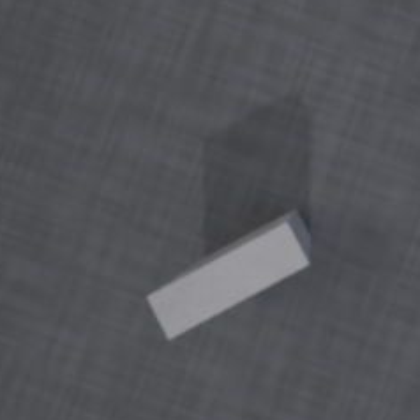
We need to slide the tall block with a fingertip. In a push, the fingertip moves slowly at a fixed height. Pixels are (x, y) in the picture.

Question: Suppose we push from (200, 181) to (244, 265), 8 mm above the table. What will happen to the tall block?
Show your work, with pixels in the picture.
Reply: In the picture, it goes mostly down.
The center of mass is at (245, 260). Projected to the push's height, it's at (255, 249).
The push's line passes left of the center of mass.
Pushing down, left of the center of mass, turns it counterclockwise.
Answer: It slides, and turns counterclockwise by about 40° (seen from above).
